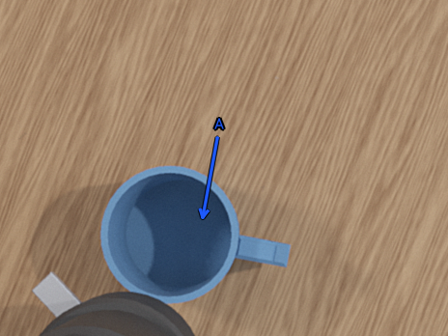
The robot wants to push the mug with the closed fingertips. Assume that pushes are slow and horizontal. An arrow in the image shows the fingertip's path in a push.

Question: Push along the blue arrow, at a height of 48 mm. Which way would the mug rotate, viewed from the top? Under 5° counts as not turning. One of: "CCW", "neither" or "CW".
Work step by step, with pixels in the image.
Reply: The push goes from (217, 137) to (202, 217).
In the image, it goes mostly down.
The center of mass is at (187, 236).
The push's line passes right of the center of mass.
Pushing down, right of the center of mass, turns it clockwise.
Answer: CW
